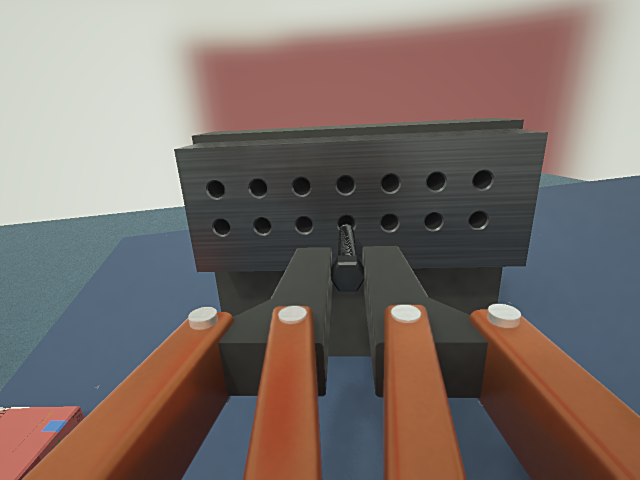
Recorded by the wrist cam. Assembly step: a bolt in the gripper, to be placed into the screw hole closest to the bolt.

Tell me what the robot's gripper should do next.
It's lined up and straight, so slide it straight in.
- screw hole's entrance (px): (346,224)
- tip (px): (346,231)
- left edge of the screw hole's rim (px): (338,224)
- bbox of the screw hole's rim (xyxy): [338, 216, 354, 232]
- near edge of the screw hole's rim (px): (346,216)
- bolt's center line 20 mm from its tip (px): (347,254)
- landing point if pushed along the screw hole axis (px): (346,224)
